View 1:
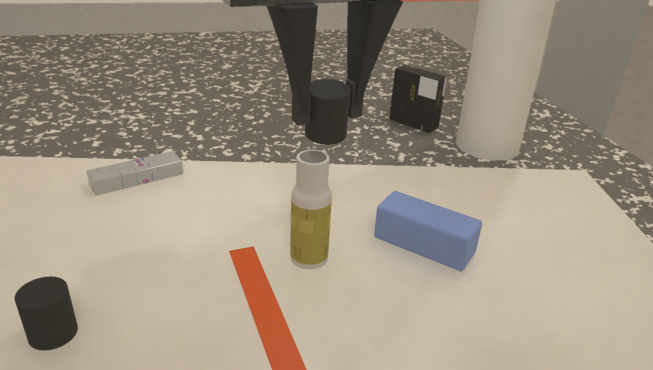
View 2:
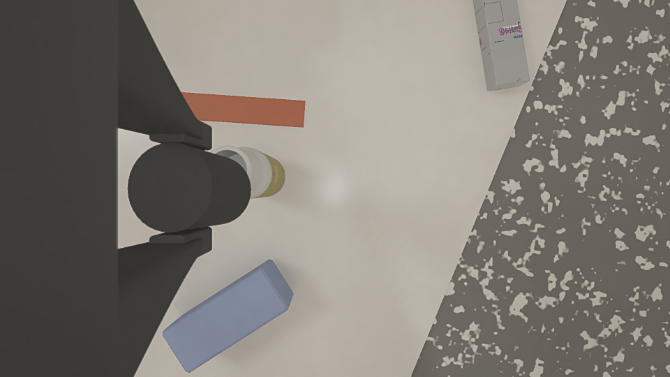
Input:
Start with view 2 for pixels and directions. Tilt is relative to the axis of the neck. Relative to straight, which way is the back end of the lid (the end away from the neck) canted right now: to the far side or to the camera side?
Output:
Far side
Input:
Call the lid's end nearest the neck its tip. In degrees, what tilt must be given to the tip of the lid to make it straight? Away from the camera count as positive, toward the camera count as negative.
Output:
+6°
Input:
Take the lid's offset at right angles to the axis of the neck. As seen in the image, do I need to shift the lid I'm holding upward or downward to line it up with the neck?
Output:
upward
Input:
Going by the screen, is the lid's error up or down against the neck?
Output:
The error is down on the screen.
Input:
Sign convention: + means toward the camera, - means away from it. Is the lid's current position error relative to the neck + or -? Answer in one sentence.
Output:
The error is +.
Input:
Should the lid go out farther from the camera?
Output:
Yes
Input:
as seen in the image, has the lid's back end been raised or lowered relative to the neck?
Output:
it's been raised.
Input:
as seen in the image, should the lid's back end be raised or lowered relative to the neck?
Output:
it should be lowered.
